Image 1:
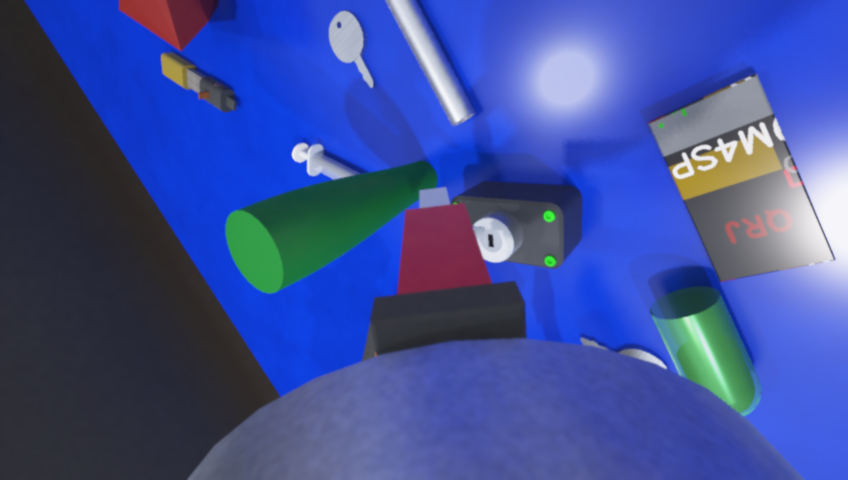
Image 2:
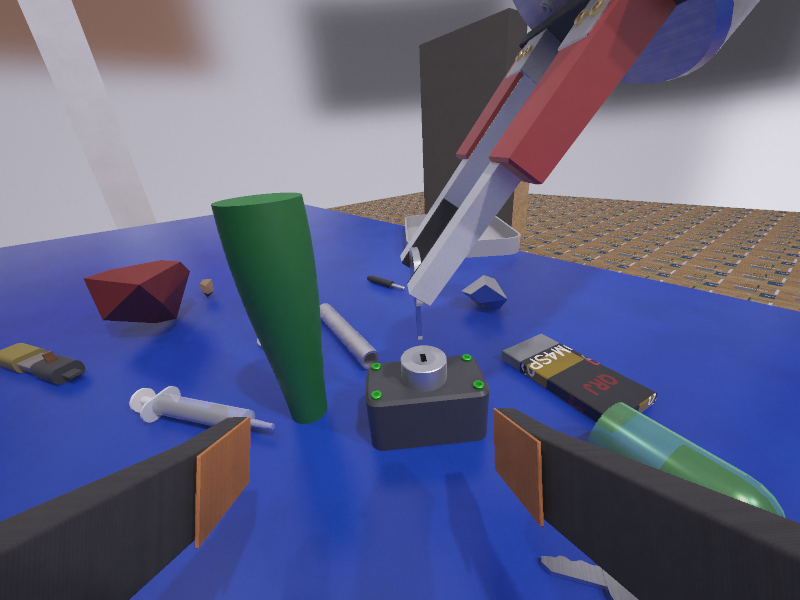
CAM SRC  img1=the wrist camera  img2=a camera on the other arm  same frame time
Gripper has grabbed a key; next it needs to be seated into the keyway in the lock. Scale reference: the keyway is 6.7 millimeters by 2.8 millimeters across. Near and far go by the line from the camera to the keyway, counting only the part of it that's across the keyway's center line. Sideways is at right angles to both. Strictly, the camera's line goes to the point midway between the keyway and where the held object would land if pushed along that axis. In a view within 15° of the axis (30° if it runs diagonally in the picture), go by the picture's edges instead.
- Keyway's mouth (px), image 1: (490, 240)
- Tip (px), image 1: (482, 228)
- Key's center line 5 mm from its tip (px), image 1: (477, 231)
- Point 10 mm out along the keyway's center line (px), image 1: (480, 248)
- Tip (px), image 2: (419, 338)
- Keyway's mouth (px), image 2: (423, 357)
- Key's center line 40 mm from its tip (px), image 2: (415, 262)
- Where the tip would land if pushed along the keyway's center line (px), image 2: (420, 348)
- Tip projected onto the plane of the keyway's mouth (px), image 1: (488, 223)
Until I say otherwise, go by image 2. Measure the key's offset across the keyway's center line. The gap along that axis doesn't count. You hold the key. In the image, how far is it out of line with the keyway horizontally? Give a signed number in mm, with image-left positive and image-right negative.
+1.3 mm
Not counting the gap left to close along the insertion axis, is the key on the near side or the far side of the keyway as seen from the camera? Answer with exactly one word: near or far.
far
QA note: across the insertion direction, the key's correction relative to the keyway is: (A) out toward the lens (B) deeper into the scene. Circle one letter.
A
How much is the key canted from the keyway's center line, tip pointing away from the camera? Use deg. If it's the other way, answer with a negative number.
-4
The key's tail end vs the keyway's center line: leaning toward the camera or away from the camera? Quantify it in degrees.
Away, 4 degrees
